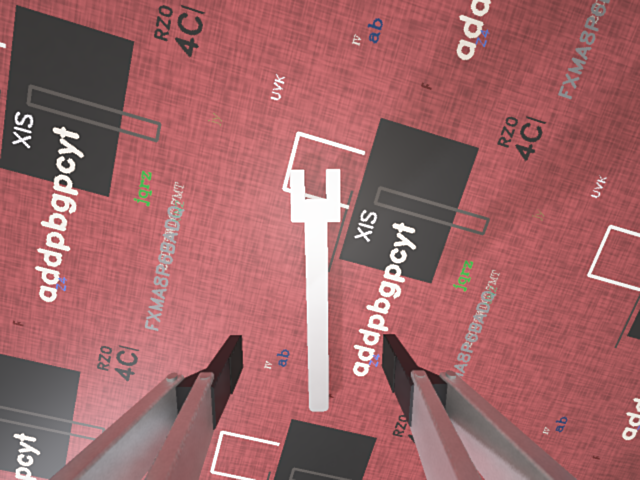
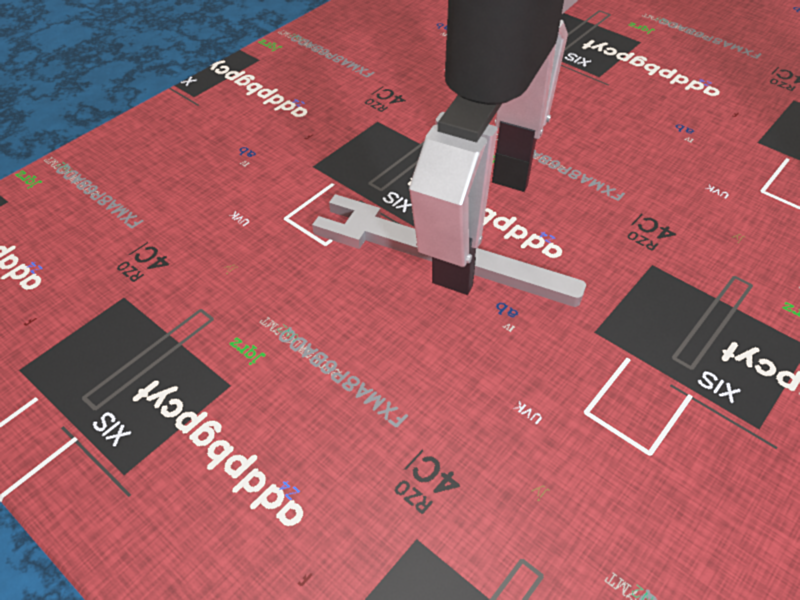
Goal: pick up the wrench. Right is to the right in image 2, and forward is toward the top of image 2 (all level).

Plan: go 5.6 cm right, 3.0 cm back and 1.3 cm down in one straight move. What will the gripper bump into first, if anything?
Nothing
